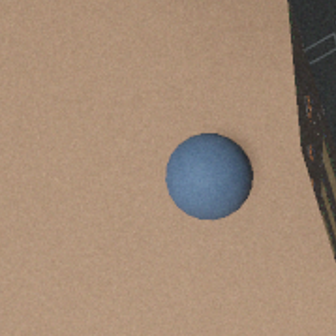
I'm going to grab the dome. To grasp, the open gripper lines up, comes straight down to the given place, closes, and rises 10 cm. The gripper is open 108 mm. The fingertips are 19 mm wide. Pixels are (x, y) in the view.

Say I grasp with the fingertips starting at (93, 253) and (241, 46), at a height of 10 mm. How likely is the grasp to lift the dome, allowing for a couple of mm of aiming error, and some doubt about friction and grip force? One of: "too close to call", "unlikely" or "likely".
unlikely
